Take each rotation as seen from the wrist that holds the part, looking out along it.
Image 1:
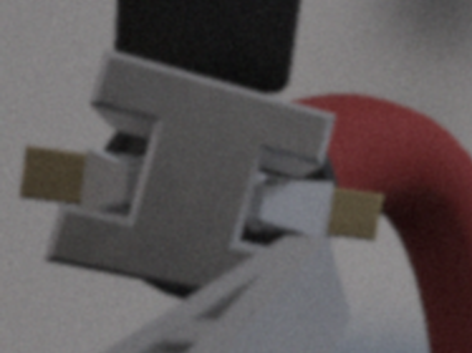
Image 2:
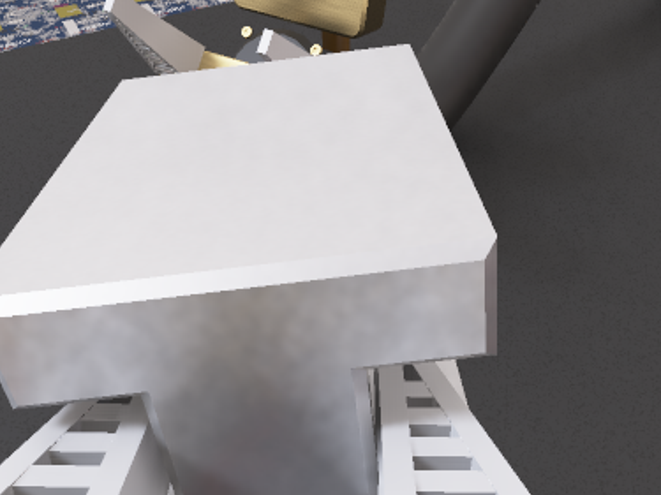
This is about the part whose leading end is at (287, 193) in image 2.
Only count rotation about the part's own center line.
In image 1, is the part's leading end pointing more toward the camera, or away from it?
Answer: toward
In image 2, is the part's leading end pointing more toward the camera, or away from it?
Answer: away
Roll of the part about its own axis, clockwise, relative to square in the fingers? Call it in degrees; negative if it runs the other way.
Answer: -7
